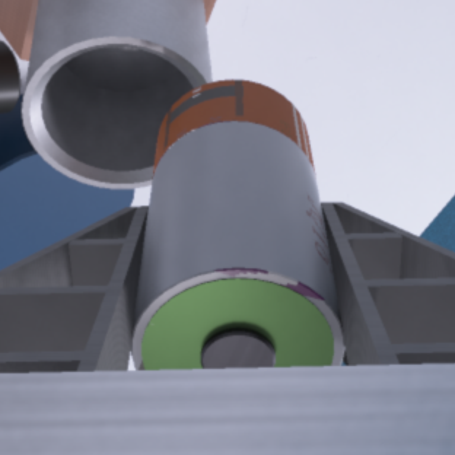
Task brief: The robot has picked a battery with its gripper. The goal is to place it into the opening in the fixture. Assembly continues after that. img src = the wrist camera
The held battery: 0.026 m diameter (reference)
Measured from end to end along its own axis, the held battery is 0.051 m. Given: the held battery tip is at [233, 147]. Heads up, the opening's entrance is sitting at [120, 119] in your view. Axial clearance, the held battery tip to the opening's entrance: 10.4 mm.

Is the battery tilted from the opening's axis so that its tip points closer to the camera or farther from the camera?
farther
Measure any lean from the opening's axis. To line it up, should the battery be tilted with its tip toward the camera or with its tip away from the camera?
Tilt it 11° with its tip toward the camera.
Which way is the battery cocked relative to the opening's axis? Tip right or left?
right
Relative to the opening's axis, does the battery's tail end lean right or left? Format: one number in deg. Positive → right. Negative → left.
-4
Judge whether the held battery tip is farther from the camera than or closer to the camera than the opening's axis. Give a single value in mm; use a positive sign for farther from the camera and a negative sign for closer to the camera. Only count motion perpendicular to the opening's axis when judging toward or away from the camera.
-0.9
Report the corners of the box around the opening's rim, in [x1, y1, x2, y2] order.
[40, 53, 199, 176]
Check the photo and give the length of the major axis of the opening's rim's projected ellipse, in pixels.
159 px
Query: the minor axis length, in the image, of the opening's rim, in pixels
124 px
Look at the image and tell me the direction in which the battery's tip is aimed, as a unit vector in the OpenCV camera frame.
[-0.01, -0.57, 0.82]
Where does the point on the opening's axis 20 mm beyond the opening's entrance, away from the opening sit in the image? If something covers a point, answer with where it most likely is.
[119, 196]
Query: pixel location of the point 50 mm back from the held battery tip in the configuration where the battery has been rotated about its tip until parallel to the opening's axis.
[266, 399]
